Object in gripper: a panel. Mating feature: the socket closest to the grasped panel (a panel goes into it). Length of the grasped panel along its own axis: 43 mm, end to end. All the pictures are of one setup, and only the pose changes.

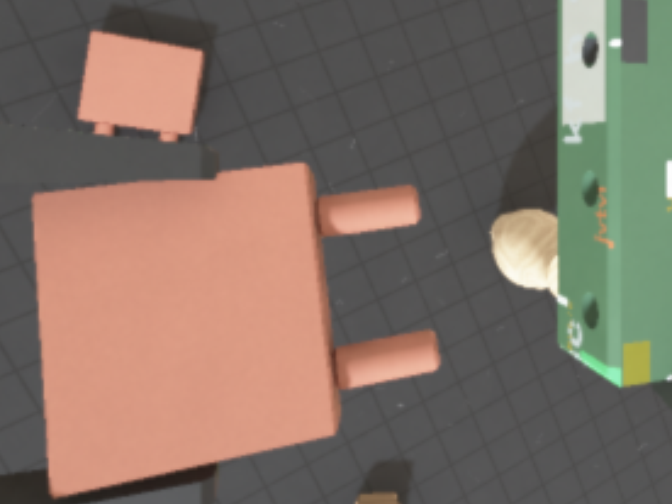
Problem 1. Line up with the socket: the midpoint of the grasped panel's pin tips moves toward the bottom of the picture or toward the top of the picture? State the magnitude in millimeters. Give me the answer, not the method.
Up, 2 mm

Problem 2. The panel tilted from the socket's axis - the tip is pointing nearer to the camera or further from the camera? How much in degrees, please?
Nearer, 8°

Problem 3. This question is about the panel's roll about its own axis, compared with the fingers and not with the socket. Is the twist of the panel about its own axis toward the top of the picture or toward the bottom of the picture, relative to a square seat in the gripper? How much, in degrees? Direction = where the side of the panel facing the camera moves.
Up, 9°

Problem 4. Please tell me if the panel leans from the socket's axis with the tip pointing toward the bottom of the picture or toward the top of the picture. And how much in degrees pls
Up, 5°

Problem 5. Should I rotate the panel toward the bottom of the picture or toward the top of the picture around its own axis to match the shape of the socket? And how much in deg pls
Down, 10°

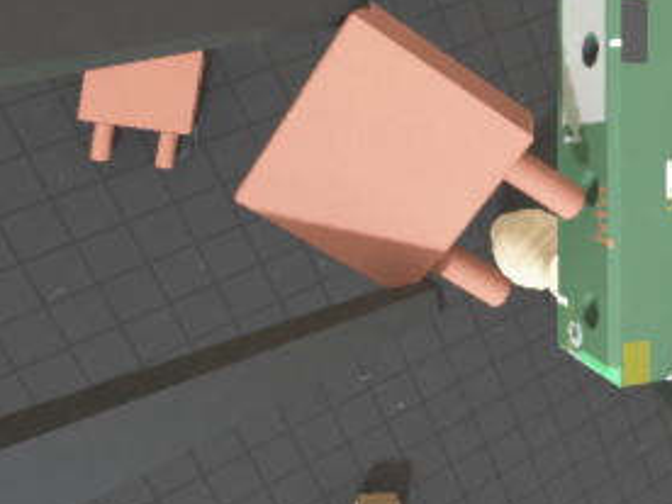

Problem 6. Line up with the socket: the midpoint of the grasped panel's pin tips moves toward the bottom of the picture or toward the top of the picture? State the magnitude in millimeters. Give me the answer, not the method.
0 mm

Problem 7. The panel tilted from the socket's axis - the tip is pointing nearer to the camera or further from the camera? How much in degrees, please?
0°

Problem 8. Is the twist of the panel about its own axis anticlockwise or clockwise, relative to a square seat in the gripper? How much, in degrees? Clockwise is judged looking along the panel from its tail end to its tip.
Clockwise, 23°

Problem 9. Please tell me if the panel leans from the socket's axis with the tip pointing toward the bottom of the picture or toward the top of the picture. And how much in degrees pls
Down, 34°

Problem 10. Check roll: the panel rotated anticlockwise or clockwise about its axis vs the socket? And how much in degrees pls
Clockwise, 28°

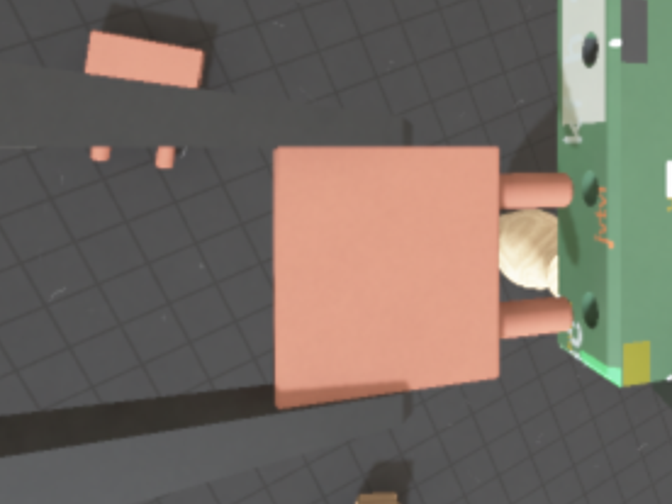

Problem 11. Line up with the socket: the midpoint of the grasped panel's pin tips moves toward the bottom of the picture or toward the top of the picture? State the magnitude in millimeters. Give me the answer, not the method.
0 mm

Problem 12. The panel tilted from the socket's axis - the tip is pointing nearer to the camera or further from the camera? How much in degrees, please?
0°

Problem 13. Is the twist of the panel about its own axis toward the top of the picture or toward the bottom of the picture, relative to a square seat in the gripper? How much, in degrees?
0°

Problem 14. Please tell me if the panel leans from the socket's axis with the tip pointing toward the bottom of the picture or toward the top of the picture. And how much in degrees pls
0°

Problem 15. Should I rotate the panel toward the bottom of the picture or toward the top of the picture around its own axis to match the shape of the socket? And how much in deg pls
0°

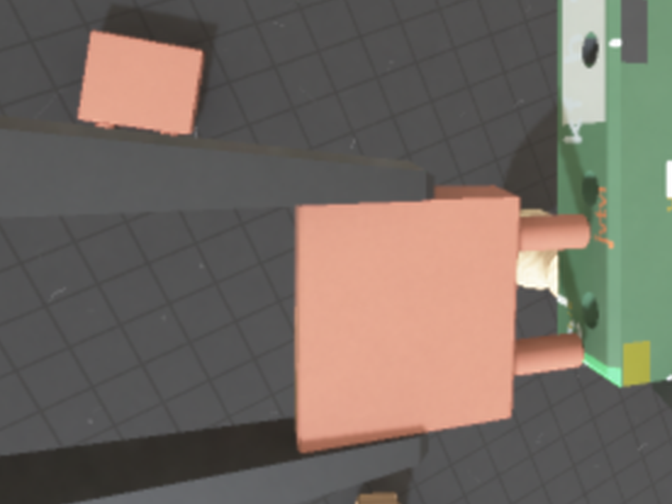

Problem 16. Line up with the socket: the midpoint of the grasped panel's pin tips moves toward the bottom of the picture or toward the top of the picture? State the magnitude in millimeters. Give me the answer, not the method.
Up, 6 mm

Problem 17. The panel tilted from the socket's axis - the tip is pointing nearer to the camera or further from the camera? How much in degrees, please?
0°

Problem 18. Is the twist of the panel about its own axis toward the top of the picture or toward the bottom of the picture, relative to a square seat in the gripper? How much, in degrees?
0°

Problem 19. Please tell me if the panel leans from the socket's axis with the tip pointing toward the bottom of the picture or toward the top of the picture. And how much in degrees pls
0°

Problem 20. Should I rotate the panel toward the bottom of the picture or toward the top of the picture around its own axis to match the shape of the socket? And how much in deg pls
Up, 6°

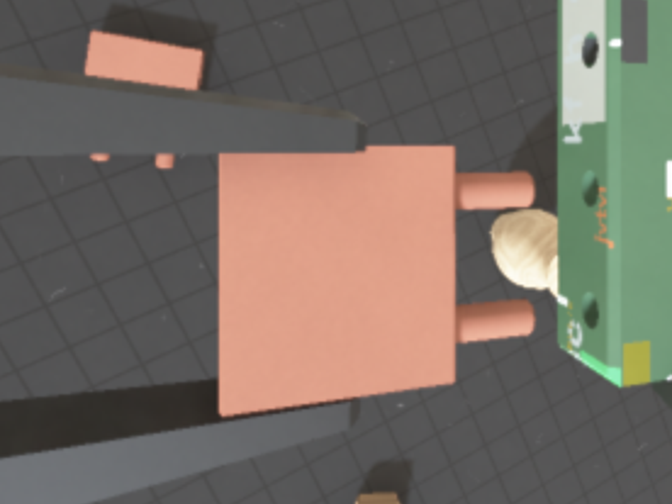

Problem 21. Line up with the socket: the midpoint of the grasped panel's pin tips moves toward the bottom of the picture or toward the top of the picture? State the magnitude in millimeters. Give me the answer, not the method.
0 mm

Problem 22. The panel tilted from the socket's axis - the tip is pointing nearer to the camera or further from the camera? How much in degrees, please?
0°

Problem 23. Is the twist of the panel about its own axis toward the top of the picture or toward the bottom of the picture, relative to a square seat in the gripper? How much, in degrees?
Up, 10°

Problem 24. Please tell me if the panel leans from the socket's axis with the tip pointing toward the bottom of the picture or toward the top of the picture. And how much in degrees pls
0°

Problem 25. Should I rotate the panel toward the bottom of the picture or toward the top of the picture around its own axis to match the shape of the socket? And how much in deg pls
0°

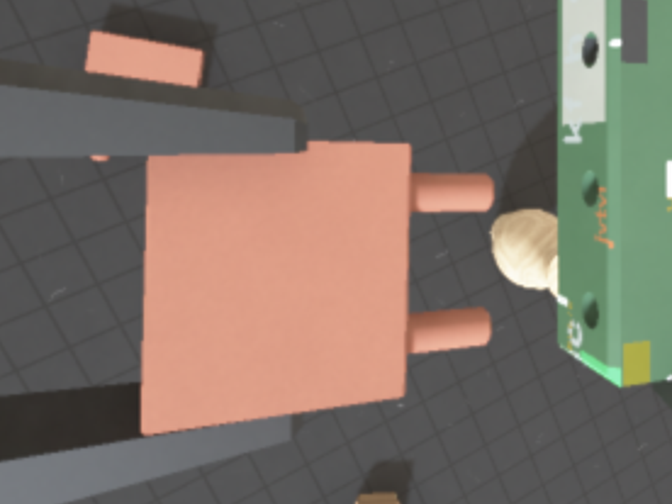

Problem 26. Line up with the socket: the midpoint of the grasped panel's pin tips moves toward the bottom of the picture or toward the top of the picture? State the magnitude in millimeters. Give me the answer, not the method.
0 mm

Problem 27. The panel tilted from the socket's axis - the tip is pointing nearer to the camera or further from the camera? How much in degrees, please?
Further, 4°

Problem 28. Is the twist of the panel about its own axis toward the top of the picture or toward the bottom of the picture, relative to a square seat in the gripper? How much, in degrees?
Up, 16°

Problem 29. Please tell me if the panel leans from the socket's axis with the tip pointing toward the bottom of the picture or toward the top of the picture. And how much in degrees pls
Down, 1°

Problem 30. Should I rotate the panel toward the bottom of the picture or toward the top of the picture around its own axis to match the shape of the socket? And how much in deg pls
0°

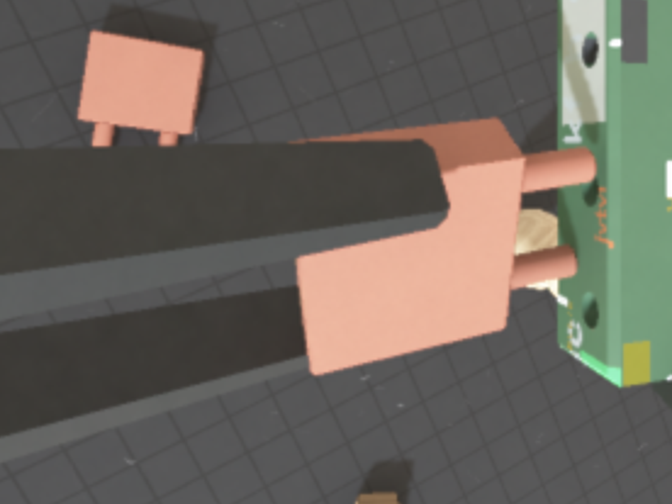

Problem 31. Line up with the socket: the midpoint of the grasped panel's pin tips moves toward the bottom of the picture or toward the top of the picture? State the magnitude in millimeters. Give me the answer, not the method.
Down, 6 mm

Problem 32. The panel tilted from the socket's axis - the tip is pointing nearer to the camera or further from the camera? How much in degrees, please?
Nearer, 1°

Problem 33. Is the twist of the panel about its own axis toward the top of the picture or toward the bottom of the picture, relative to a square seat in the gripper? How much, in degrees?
Up, 23°

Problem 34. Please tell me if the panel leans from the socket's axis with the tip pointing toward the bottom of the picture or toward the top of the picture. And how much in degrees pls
Up, 7°

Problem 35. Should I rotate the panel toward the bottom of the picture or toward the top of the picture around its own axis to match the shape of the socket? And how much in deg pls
Up, 33°
